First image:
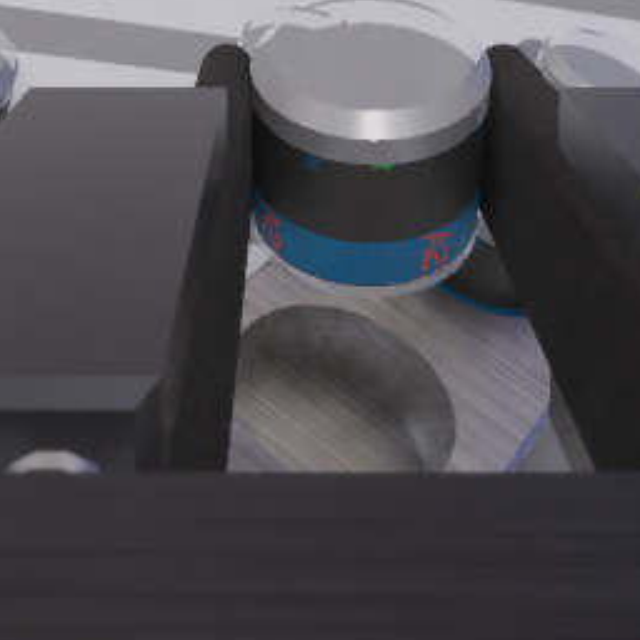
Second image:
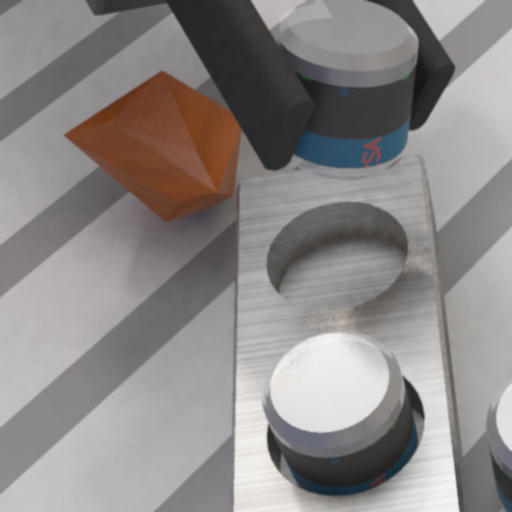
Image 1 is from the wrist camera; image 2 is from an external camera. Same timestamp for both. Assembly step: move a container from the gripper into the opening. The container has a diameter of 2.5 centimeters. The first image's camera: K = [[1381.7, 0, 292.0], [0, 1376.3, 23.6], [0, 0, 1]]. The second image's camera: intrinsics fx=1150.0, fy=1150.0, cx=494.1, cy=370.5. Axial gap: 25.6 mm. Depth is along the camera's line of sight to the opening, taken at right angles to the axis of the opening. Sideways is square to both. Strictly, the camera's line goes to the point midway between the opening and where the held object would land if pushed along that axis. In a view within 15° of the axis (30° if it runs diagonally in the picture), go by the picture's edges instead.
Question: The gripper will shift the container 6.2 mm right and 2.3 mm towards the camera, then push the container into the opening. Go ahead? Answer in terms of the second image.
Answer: No. That move goes the wrong way. Swing the container's top 16 deg left and 8 deg towards the camera, pivoting on its bottom. Shift the container 6.2 mm left and 2.3 mm towards the camera. Then slide it straight in.
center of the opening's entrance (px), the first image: (344, 394)
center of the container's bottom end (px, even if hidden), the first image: (364, 232)
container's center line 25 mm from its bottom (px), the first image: (371, 52)
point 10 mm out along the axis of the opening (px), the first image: (371, 340)
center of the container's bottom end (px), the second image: (339, 148)
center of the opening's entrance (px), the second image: (337, 254)
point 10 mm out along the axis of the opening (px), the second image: (327, 221)
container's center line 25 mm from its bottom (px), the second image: (348, 26)
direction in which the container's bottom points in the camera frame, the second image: [-0.15, 0.73, 0.67]
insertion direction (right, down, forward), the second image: [0.09, 0.57, 0.81]
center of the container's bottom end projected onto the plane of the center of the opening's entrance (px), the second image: (363, 238)
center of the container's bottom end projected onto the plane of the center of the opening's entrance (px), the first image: (293, 380)
